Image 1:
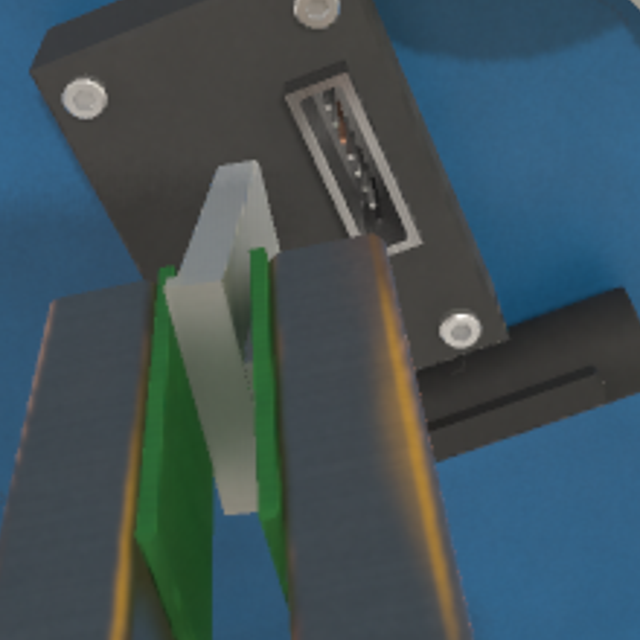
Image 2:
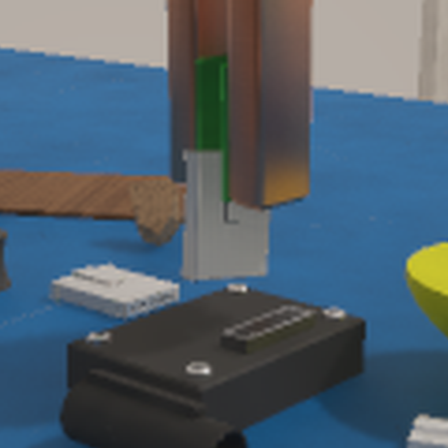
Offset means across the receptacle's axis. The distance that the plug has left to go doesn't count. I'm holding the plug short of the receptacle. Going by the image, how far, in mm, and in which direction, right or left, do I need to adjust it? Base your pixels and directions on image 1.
12.2 mm, right

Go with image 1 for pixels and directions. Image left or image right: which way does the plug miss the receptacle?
Image left

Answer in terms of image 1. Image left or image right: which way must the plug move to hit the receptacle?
Image right

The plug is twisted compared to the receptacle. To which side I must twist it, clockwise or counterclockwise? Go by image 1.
Counterclockwise

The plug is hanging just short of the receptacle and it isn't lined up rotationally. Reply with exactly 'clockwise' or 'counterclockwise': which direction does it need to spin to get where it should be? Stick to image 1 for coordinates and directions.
counterclockwise

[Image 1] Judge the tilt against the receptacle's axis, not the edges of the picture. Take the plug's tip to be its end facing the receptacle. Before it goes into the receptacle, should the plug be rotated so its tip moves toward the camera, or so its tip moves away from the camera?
It should be rotated so its tip moves toward the camera.

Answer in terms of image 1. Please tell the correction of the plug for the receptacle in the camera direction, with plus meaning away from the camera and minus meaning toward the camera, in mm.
-4.9 mm

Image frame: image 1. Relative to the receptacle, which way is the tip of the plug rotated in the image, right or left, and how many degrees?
Right, 6 degrees

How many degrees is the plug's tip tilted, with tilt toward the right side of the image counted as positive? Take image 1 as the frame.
6°

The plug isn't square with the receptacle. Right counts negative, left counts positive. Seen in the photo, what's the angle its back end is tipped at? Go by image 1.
6°
